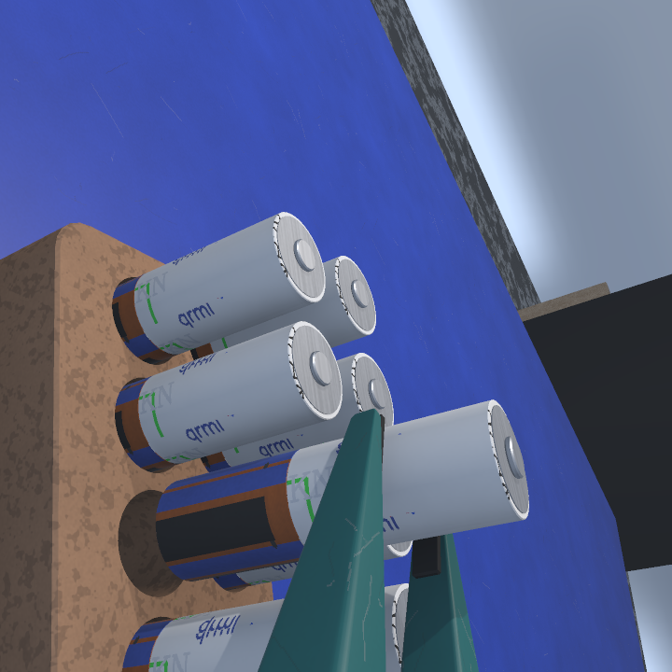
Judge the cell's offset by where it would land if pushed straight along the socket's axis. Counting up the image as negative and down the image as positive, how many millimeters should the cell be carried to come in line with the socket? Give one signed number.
+1.0 mm

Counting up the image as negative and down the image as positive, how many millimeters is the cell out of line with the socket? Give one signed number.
-1.0 mm

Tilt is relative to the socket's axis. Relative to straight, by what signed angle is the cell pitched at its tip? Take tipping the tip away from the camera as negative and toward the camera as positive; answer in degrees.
+2°

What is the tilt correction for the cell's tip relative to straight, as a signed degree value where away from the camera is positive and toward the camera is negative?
+2°

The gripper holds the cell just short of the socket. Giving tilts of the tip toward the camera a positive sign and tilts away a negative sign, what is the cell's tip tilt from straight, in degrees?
+2°
